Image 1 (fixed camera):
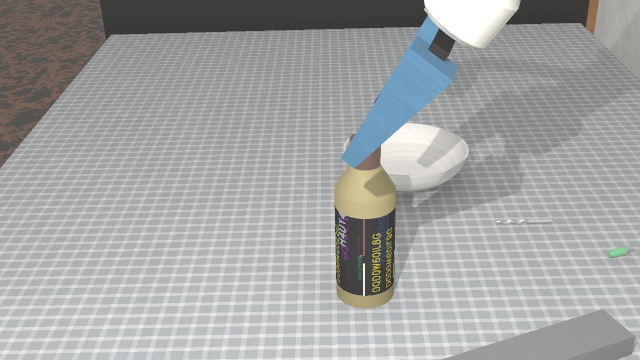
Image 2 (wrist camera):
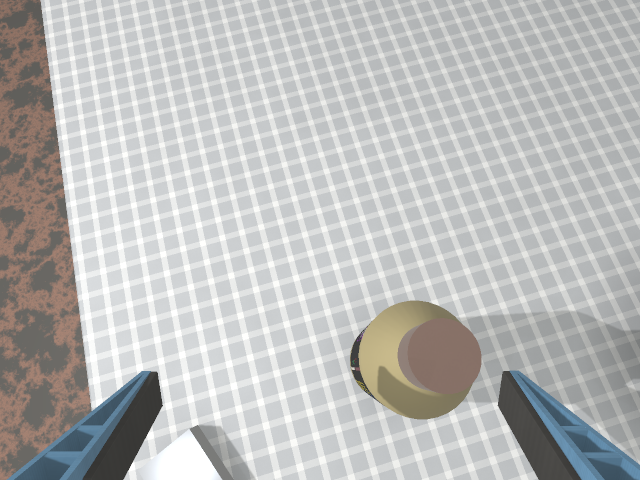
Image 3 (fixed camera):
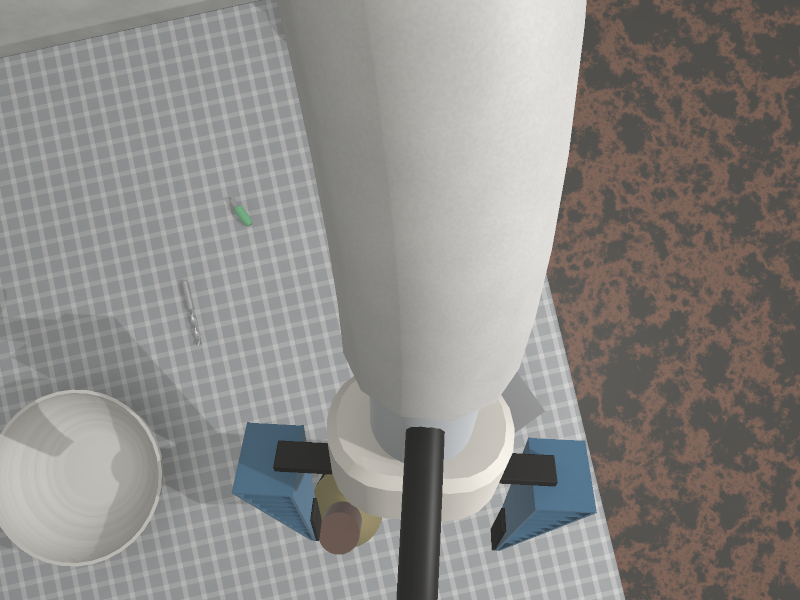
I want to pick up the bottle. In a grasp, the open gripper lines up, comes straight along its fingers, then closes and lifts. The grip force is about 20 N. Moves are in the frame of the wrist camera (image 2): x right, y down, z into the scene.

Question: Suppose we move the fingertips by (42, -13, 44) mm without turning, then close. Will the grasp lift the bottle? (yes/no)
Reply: yes

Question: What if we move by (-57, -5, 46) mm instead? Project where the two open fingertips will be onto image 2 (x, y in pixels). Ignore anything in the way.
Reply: (67, 339) and (318, 338)
